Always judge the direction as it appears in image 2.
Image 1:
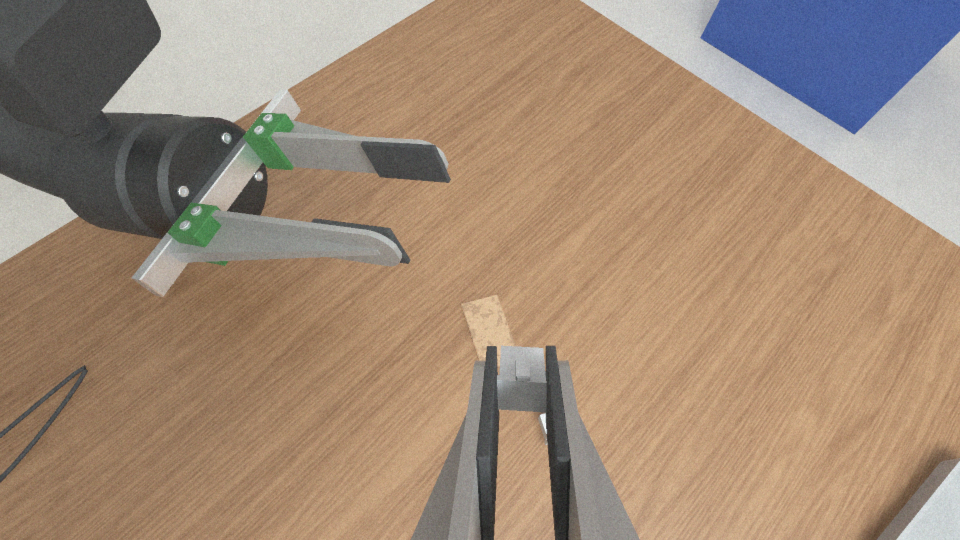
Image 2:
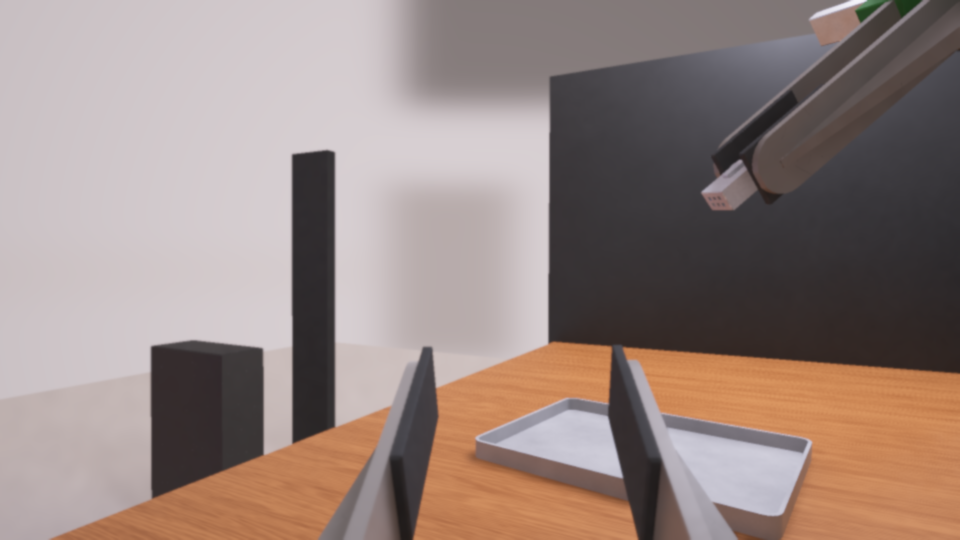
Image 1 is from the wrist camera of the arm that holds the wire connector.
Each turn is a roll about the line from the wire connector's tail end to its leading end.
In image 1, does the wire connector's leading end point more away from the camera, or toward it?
away

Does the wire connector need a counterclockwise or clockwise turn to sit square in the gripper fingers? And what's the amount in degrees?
clockwise, 4.2°

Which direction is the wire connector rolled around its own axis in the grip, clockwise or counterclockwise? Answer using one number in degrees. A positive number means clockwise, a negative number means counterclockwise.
-4.2
